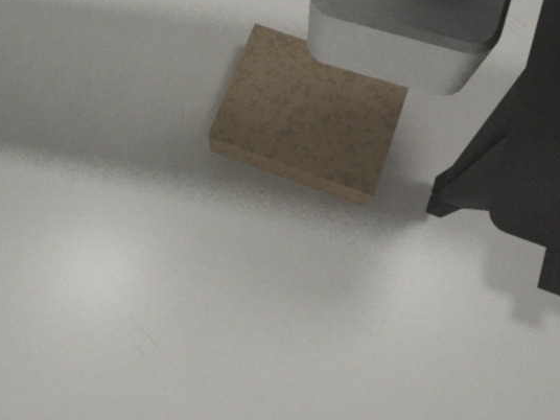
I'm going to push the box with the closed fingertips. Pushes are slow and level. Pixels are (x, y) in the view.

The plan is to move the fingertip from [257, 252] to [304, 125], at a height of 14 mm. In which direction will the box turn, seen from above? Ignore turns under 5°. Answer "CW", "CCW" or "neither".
neither

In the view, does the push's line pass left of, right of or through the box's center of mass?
Through it

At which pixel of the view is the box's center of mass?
[308, 114]

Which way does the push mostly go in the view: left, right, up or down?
up
